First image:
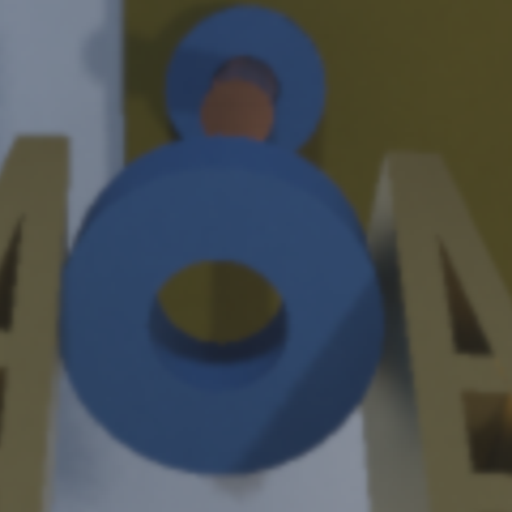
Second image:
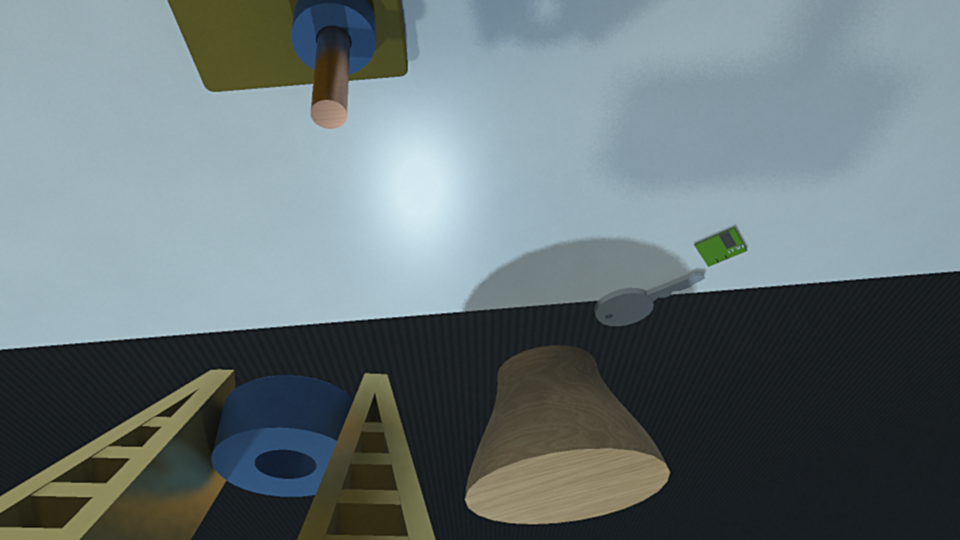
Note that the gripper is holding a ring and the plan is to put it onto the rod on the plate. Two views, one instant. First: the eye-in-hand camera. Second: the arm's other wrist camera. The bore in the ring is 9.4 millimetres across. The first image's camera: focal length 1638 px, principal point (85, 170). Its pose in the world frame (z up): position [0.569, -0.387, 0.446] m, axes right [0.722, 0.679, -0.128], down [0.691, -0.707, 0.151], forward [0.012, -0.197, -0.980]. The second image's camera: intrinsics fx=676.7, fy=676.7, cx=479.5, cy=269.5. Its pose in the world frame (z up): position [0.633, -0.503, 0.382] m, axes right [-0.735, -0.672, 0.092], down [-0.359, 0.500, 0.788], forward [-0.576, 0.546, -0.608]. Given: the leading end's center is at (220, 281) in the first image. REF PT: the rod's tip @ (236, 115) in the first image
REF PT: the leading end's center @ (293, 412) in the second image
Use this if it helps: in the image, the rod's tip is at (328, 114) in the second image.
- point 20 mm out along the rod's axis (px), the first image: (229, 137)
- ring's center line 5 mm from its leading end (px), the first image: (219, 304)
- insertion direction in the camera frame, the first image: [0.13, -0.15, 0.98]
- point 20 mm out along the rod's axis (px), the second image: (324, 173)
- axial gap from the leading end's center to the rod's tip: 78.9 mm
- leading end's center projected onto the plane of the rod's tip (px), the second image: (318, 106)
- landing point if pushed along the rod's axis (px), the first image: (251, 138)

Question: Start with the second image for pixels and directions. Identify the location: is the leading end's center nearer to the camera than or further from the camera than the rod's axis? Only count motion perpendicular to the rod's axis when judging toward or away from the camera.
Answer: nearer

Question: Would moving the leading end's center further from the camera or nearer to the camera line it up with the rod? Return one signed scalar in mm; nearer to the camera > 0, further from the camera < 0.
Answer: -2.2

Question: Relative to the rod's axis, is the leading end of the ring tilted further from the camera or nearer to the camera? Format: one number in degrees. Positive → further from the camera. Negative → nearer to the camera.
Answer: +5.4

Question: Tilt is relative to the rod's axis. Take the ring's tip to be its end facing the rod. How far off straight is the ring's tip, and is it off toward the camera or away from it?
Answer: 5.4°, away from the camera

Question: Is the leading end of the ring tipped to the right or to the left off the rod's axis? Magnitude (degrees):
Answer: right, 3.5°

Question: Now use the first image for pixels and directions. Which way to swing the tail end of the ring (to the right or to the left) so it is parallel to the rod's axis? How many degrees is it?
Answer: left, 2.0°

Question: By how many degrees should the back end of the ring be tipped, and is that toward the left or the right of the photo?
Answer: 2.0°, toward the left.
